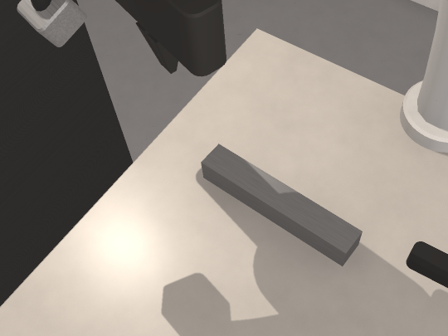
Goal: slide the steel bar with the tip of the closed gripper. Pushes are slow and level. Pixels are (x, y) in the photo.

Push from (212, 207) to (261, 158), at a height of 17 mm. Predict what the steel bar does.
It slides, and turns clockwise by about 30° (seen from above).
